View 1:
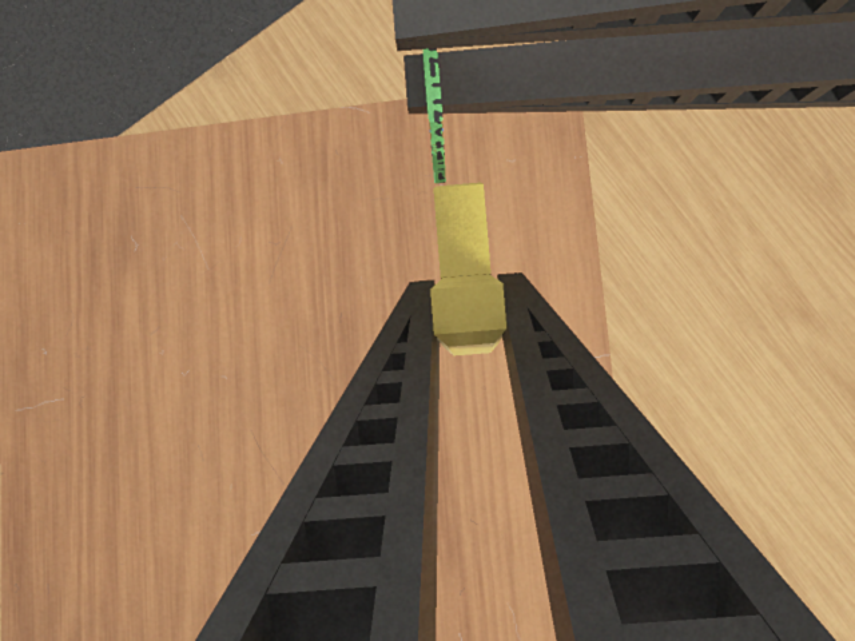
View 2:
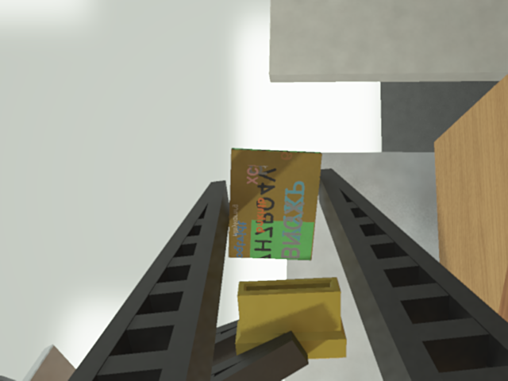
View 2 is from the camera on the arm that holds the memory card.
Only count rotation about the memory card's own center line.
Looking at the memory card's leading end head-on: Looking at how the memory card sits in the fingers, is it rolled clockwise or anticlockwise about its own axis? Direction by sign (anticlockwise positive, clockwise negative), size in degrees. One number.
0.0

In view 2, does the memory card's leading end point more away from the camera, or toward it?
away

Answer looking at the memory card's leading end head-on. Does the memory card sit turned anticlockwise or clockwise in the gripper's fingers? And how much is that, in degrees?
0.0°
